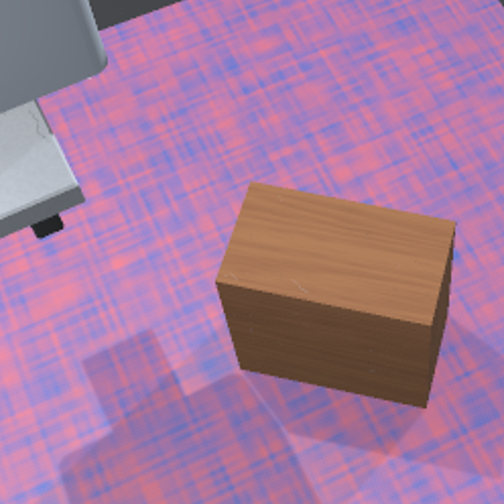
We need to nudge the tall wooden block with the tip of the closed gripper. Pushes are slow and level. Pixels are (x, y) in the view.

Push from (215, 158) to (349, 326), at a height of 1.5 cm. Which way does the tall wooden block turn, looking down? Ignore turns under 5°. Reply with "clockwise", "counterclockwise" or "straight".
counterclockwise
